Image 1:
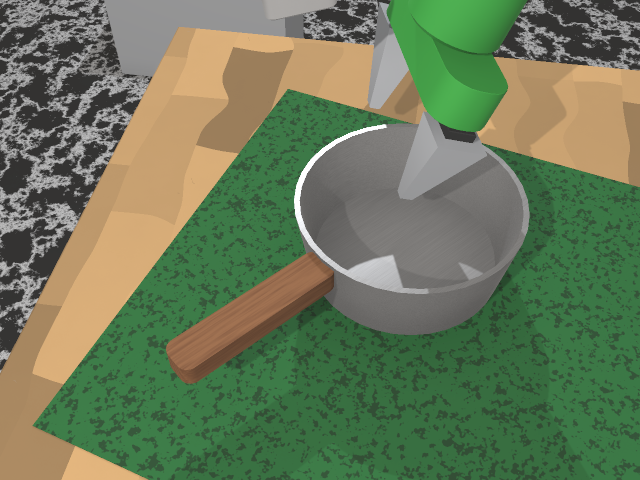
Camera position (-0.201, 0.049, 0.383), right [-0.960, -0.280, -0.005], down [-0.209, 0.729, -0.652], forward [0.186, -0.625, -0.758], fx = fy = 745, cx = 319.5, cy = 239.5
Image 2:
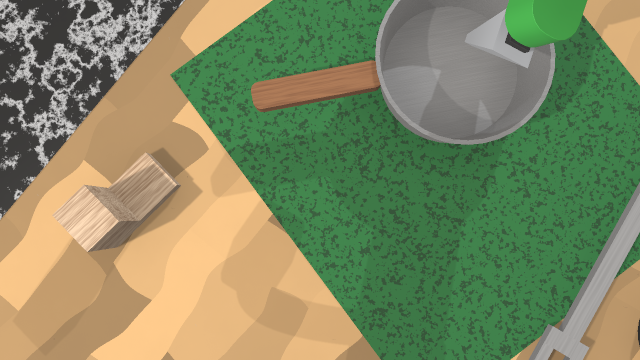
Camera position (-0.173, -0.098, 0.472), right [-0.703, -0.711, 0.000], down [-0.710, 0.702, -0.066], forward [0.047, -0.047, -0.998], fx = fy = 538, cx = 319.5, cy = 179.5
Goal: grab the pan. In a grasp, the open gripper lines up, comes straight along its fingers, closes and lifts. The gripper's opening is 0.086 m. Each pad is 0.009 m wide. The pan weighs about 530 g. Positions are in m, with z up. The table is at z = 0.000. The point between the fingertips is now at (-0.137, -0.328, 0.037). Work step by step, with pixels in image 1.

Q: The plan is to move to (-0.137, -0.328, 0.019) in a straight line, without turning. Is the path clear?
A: Path of the gripper's tip: (387, 148) to (386, 167)
Height above the table: 0.037 m to 0.019 m
Nothing is in the way.
Answer: Yes.
